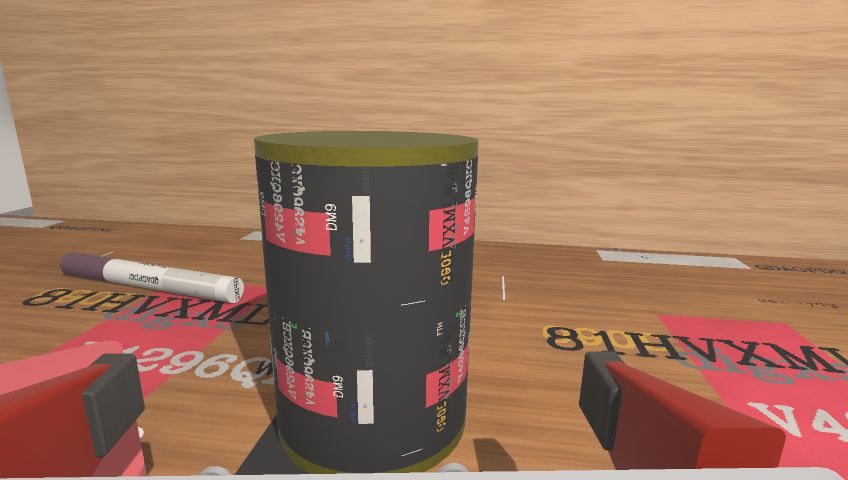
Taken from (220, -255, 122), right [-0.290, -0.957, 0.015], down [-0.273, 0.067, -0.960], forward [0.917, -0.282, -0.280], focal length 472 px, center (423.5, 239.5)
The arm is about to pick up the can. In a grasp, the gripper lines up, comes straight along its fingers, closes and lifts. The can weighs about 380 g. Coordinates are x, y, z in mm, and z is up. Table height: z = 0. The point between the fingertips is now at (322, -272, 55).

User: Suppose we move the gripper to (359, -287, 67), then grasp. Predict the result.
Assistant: It slips out as the fingers close.

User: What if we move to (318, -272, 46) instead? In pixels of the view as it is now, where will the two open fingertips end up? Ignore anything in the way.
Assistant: (142, 423) and (588, 419)

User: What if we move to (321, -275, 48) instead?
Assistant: (159, 407) and (591, 403)
